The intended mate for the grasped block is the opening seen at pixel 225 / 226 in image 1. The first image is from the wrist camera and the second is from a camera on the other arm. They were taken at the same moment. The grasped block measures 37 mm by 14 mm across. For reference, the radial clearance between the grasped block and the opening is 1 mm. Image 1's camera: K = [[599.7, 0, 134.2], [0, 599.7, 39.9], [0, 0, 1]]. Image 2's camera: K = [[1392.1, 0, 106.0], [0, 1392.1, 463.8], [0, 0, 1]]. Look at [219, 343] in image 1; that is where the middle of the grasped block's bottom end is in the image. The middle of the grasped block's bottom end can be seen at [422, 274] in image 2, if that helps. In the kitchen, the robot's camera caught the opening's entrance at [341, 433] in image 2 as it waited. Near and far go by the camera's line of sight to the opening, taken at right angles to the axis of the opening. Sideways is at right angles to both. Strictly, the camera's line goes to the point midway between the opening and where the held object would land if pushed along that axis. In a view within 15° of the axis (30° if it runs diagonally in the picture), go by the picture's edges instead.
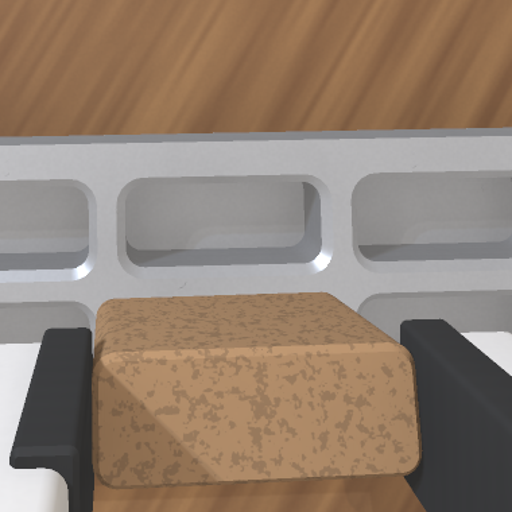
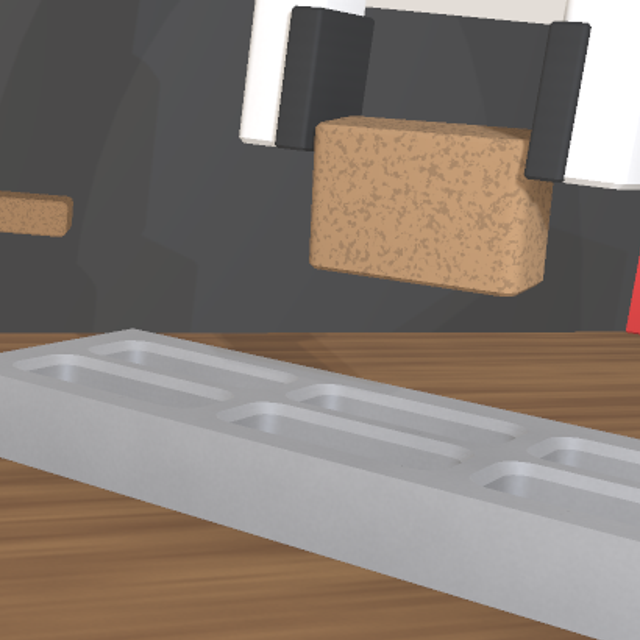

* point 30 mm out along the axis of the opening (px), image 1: [261, 280]
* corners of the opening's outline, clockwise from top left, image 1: [124, 186], [322, 182], [325, 265], [126, 270]
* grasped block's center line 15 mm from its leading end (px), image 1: [241, 384]
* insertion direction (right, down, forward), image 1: [-0.02, 0.05, 1.00]
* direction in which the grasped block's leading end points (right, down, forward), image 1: [-0.04, 0.15, 0.99]
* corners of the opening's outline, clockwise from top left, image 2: [217, 416], [266, 402], [471, 451], [429, 469]
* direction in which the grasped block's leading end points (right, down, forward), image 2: [0.01, 0.93, 0.35]
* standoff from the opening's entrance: 27 mm
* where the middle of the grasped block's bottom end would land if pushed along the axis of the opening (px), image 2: [400, 430]
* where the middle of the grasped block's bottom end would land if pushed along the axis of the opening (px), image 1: [197, 280]
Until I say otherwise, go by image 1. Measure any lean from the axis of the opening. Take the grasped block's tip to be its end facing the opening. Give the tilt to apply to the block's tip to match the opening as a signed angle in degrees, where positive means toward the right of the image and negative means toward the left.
+4°
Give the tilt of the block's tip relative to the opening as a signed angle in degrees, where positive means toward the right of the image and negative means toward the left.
-4°
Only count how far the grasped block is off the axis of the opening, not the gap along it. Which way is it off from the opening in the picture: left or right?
Left
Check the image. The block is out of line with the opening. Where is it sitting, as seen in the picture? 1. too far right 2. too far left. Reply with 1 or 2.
2
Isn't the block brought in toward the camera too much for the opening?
No
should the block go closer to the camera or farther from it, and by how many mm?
closer to the camera, 7 mm
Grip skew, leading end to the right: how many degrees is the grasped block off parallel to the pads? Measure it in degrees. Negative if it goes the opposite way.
-1
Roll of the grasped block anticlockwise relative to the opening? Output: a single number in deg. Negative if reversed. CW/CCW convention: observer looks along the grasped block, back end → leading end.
0
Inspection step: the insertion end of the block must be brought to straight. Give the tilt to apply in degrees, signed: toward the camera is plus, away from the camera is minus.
5°
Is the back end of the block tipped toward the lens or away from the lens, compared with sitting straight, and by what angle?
Toward the lens, 5°
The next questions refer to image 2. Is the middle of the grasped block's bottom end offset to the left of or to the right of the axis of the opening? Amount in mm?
10 mm right
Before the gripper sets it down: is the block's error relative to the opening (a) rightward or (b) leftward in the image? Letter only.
a
